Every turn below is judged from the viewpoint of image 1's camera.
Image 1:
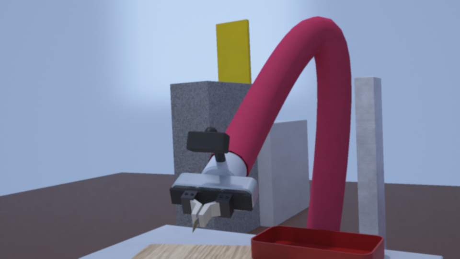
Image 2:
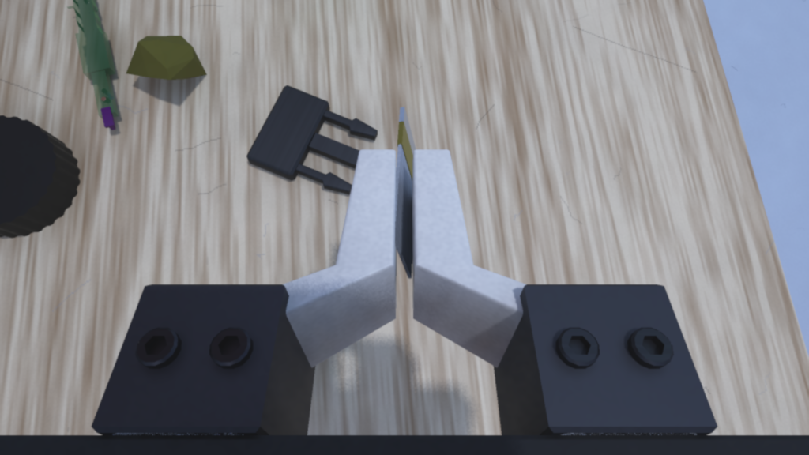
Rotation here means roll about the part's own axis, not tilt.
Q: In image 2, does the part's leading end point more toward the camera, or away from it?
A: Away

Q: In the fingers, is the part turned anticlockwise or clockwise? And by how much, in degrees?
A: 12.2° clockwise
